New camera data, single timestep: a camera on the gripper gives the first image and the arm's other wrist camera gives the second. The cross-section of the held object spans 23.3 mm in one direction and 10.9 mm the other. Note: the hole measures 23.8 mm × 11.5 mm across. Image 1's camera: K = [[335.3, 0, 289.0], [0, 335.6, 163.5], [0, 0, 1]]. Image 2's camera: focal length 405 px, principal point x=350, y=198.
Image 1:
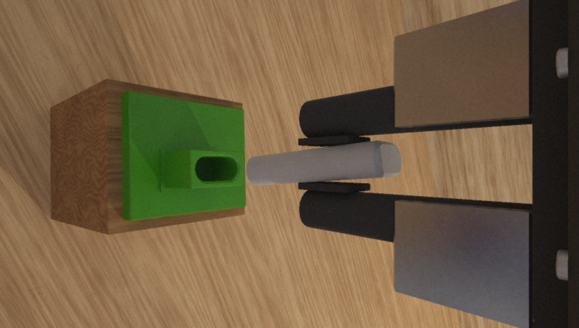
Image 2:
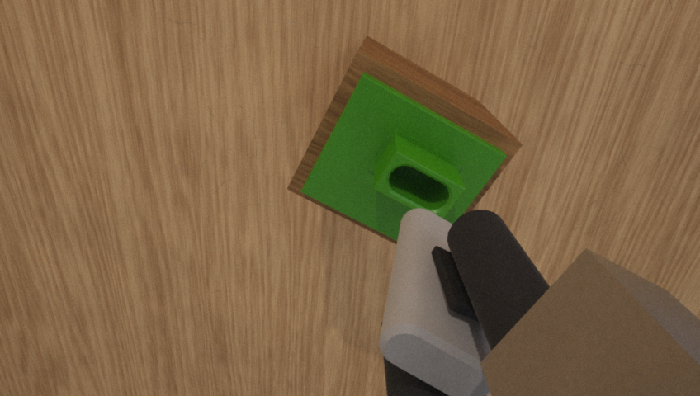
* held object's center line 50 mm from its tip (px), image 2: x=436, y=367
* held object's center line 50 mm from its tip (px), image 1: x=390, y=159
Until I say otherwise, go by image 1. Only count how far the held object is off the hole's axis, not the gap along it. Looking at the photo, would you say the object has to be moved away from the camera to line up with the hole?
Yes
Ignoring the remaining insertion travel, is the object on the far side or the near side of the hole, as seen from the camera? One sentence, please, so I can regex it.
It is on the near side.
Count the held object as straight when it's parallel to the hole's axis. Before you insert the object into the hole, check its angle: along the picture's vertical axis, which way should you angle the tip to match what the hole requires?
Up
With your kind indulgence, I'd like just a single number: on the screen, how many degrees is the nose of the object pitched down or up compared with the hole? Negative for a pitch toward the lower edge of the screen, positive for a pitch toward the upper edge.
-3°
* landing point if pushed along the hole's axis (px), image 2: x=427, y=189
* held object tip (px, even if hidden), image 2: x=437, y=233
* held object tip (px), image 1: x=264, y=170
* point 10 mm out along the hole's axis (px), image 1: x=232, y=168
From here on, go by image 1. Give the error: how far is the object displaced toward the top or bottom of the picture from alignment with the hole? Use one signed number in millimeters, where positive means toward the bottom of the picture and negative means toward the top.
+2 mm
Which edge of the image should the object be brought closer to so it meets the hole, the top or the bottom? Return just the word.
top
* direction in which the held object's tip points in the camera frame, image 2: [0.20, -0.41, 0.89]
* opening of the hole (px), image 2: x=419, y=189
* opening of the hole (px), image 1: x=218, y=168
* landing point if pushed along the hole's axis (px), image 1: x=214, y=172
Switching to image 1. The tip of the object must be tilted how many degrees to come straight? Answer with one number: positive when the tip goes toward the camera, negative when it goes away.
-6°
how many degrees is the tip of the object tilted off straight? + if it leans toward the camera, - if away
+6°
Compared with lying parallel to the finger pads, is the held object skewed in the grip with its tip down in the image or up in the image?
down
